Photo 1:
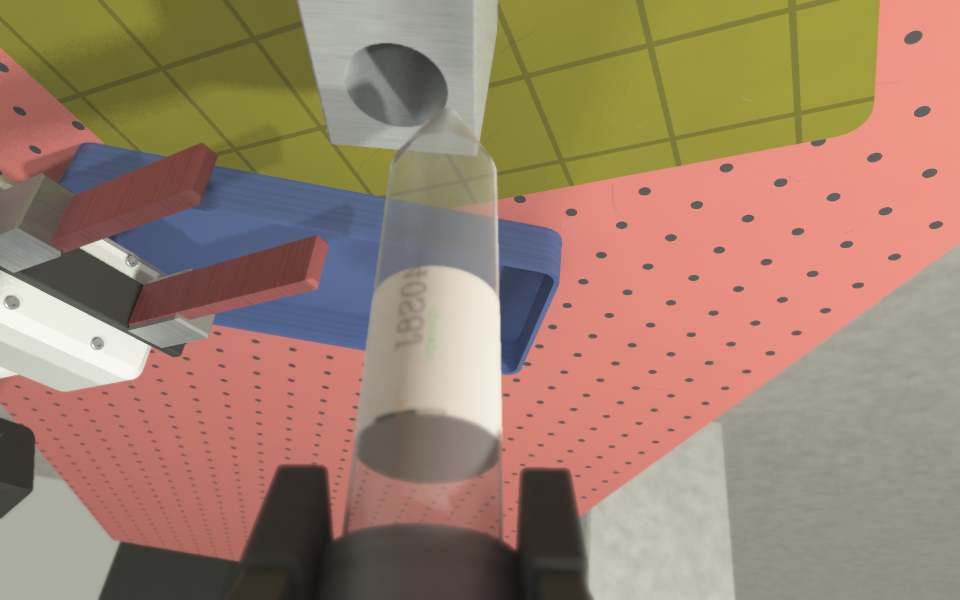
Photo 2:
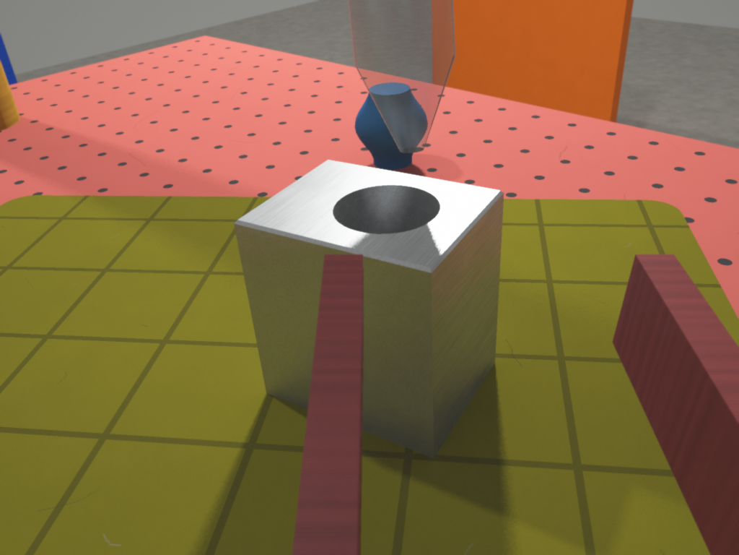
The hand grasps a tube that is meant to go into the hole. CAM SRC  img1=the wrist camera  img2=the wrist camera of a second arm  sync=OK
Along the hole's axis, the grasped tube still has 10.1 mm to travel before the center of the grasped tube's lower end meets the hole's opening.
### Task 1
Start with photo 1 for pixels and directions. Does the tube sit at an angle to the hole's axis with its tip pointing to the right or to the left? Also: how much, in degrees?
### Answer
Left, 4°
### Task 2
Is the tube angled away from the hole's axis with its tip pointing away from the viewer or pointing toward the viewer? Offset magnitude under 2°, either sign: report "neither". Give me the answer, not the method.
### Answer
Away
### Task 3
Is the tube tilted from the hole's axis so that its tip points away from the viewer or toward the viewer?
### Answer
Away
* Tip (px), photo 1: (446, 118)
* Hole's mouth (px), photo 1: (396, 87)
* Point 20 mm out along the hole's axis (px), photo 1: (382, 140)
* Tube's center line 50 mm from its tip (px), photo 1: (438, 260)
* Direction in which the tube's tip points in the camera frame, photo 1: [0.00, -0.77, 0.64]
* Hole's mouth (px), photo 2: (386, 207)
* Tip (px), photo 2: (412, 150)
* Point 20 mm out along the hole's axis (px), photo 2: (382, 133)
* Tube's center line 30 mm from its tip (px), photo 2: (402, 30)
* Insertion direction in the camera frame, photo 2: [0.06, 0.84, 0.54]
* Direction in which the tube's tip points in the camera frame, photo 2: [0.10, 0.91, 0.41]
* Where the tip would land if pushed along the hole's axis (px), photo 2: (412, 184)
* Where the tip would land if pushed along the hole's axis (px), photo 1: (451, 92)
